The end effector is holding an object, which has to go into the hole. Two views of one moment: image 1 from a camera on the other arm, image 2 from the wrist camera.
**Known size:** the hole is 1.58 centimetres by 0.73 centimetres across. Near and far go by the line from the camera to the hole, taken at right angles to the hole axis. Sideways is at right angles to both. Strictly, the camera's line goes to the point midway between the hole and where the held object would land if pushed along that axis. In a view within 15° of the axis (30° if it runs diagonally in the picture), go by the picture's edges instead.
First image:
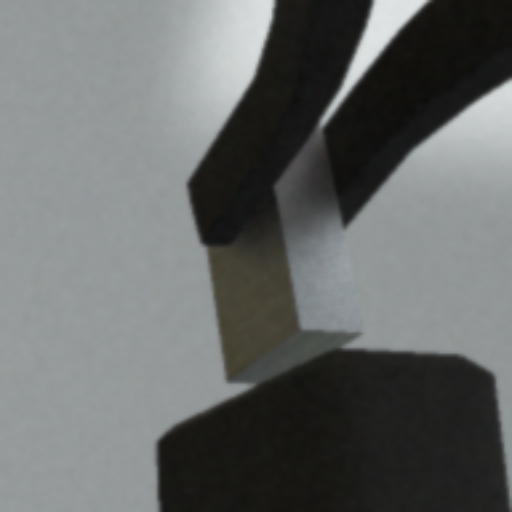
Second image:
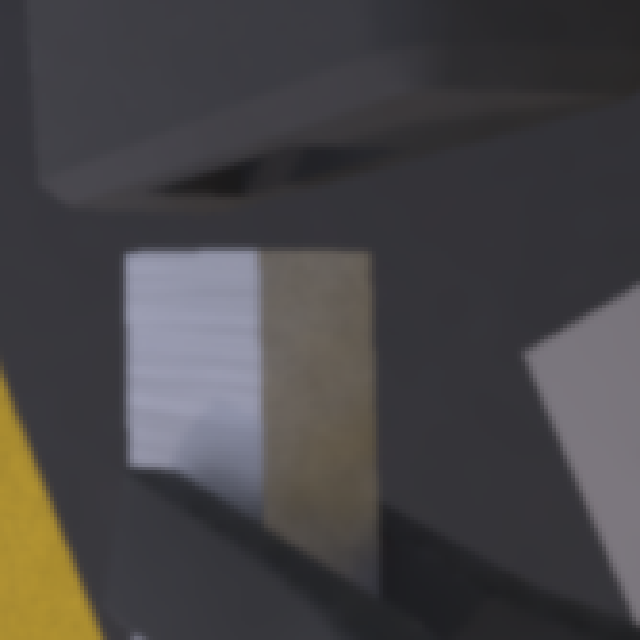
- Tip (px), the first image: (291, 359)
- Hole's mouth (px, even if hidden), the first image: (279, 403)
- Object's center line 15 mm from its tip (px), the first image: (270, 243)
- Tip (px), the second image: (238, 253)
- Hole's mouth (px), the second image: (266, 172)
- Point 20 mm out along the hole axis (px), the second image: (297, 475)
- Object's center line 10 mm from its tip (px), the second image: (241, 403)
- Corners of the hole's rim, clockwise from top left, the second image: (141, 192), (292, 143), (414, 148), (244, 196)
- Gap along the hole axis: 5.5 mm
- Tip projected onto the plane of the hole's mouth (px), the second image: (230, 173)
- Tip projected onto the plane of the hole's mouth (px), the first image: (294, 406)

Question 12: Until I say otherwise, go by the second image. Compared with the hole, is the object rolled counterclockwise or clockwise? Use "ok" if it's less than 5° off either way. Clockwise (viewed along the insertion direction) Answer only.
ok

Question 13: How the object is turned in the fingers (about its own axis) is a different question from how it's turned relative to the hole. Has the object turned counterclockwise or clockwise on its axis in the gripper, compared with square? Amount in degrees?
0°

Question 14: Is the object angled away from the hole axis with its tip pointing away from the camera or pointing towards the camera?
Towards

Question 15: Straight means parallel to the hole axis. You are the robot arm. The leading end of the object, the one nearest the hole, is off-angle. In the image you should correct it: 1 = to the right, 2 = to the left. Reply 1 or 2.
2

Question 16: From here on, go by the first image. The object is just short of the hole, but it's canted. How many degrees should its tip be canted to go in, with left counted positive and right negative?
+5°

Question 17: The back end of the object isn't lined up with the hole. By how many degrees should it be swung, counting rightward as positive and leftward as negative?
+5°

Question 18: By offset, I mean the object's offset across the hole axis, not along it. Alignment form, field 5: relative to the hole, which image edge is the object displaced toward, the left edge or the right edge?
Right edge

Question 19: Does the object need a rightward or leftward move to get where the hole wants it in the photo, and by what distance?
Leftward, 1.4 mm
